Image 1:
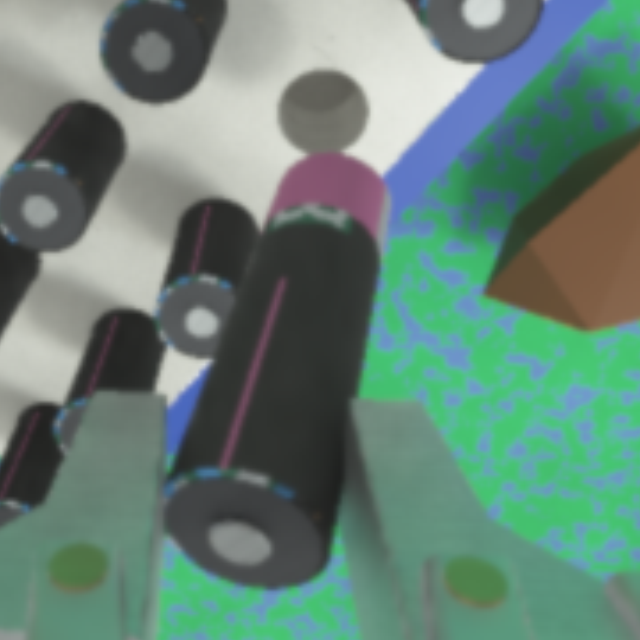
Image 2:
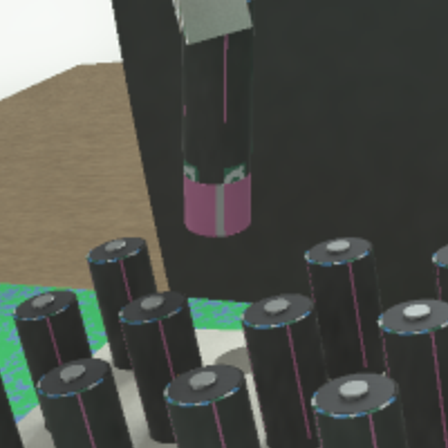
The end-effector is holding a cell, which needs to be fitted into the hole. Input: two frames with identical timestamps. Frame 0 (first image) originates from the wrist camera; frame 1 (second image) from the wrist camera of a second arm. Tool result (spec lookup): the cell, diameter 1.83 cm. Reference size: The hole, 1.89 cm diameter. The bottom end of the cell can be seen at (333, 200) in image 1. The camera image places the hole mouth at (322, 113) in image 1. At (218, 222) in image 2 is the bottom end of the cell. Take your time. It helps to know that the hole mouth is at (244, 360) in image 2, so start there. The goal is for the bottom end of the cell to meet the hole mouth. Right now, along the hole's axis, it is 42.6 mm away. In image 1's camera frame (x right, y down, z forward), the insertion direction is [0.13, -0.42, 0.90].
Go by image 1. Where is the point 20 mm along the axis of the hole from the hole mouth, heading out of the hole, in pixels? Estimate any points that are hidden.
(325, 147)
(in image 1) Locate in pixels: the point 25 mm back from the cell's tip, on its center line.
(307, 294)
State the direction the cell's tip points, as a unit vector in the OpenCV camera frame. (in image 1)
[0.29, -0.53, 0.80]
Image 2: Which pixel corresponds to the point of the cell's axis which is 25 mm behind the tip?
(217, 138)
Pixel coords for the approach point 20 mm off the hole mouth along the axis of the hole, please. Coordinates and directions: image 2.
(231, 297)
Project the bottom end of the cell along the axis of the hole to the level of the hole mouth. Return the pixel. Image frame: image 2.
(245, 358)
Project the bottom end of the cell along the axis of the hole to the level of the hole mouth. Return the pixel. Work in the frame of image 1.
(325, 116)
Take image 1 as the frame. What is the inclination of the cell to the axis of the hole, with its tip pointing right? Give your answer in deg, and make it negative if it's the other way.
10.6
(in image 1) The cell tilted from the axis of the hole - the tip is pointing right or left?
right
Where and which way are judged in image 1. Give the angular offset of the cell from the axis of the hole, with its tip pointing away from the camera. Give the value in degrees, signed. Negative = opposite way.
-7.0
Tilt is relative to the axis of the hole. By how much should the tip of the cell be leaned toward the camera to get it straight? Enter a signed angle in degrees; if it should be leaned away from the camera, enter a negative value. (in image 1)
-7.0°
